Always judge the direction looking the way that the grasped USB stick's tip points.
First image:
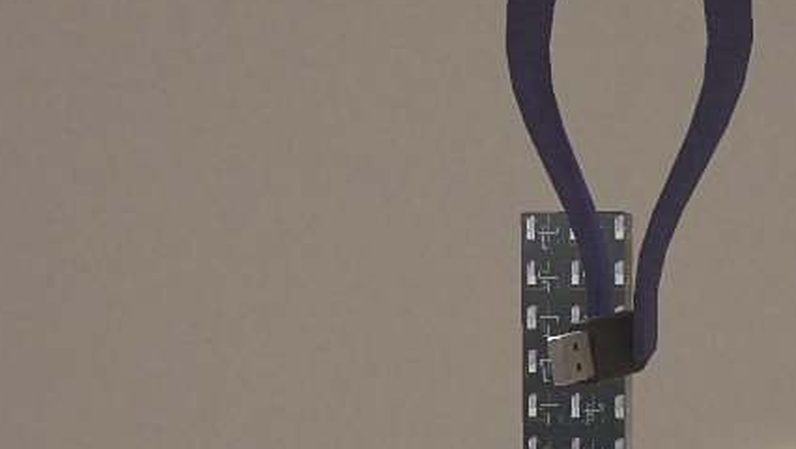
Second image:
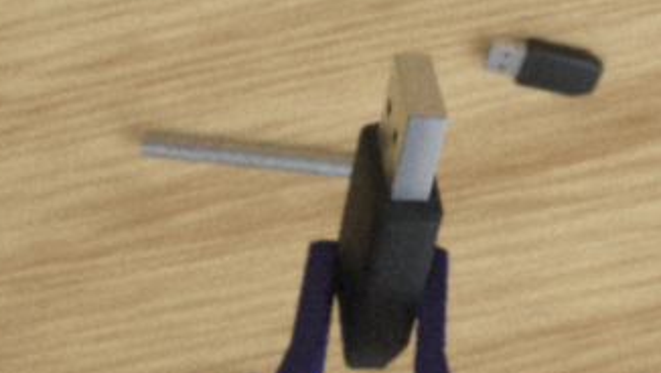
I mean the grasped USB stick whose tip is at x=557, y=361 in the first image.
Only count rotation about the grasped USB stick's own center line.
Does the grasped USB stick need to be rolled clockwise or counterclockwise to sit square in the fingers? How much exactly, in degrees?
counterclockwise, 12°
